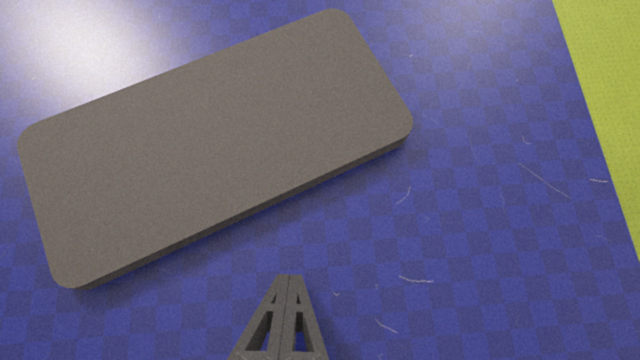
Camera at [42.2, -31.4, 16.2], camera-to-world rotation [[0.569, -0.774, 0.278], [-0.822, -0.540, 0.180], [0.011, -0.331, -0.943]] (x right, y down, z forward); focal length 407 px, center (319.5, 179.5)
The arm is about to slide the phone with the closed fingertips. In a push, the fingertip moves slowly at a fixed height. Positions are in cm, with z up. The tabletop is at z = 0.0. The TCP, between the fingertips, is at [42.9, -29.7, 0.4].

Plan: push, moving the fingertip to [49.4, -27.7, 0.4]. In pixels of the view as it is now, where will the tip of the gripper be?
[340, 125]

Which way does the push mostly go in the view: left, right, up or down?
up

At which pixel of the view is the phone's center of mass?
[220, 135]

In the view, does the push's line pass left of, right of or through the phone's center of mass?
Right of it

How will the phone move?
It slides, and turns counterclockwise by about 15° (seen from above).
